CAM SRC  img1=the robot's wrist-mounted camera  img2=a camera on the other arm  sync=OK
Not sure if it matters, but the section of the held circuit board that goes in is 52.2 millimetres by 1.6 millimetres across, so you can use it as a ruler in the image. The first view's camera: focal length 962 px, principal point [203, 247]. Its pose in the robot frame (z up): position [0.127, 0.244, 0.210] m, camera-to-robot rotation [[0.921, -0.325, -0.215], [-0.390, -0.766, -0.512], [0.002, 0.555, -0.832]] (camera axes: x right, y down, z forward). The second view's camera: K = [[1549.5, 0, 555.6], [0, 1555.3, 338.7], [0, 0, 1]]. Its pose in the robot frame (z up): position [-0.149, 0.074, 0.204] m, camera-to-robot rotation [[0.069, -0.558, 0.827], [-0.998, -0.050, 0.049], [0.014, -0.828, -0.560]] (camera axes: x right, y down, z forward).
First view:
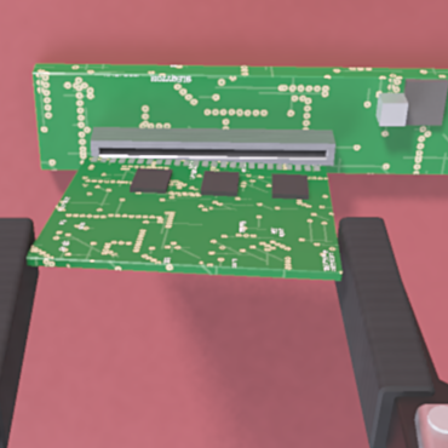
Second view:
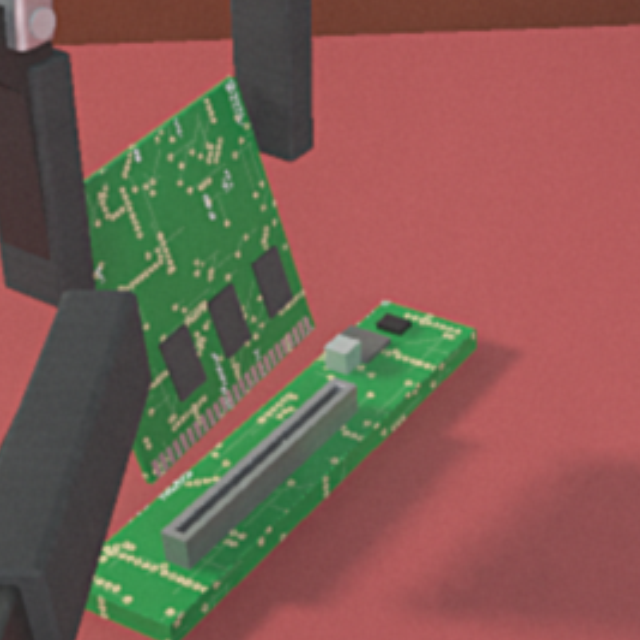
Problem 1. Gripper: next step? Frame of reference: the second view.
Tilt the held circuit board's back end 10.9 deg right and 3.9 deg toward the camera, pivoting on its leading end. Shift the held circuit board 4.3 mm right and 1.3 mm toward the camera. Then push it straight in.
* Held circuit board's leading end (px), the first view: [205, 163]
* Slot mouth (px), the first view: [212, 153]
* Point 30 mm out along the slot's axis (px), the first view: [214, 222]
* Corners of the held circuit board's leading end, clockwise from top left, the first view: [89, 155], [322, 165], [322, 172], [89, 162]
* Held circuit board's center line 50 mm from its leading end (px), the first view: [185, 254]
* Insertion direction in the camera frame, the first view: [0.00, -0.55, 0.83]
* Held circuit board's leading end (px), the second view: [236, 401]
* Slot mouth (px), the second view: [264, 453]
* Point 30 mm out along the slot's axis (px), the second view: [250, 327]
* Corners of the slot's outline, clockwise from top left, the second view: [175, 528], [335, 384], [343, 387], [184, 532]
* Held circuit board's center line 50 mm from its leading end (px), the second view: [152, 172]
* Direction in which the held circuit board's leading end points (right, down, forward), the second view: [0.19, 0.83, 0.53]
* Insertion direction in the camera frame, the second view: [-0.01, 0.83, 0.56]
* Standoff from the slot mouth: 12.5 mm
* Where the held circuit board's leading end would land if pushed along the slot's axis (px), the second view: [242, 452]
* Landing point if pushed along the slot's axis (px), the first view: [205, 137]

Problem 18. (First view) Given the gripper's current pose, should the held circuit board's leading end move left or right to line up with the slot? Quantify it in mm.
Right, 1.7 mm

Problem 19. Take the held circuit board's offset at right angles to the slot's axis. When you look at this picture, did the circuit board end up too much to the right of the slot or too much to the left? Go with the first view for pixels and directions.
left
